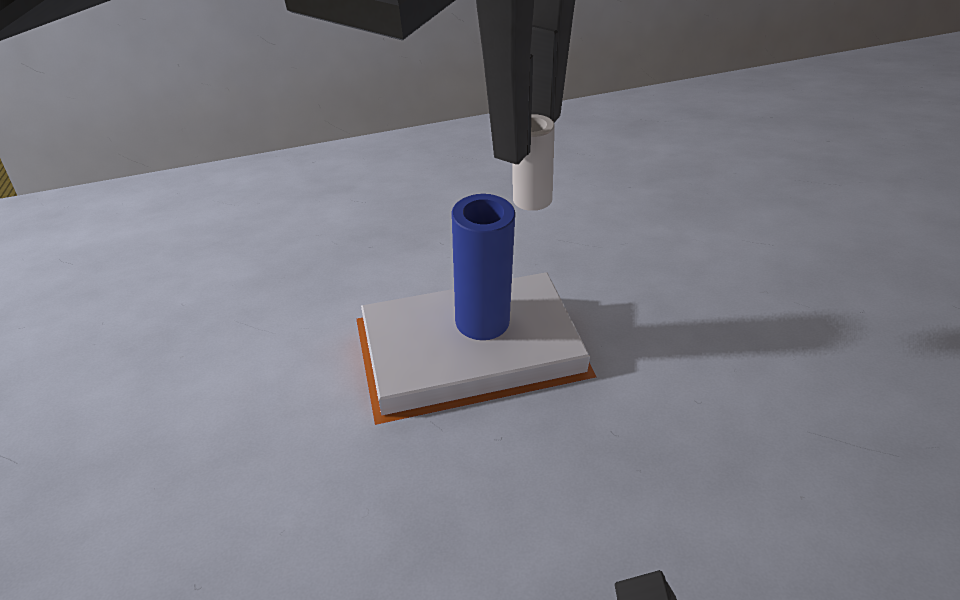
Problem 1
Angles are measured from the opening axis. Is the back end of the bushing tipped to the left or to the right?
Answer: left
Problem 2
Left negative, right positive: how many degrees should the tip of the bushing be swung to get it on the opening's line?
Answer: -3°
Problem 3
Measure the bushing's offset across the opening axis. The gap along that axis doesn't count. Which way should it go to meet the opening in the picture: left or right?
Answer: Left
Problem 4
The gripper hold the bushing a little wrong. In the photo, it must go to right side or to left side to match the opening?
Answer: Left side
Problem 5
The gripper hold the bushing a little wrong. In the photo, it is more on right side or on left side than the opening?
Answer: Right side
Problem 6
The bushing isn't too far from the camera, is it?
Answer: No, it isn't.
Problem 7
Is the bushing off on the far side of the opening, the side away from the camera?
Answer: No
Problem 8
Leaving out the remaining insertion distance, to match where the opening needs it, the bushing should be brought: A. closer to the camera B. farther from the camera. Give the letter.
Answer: B
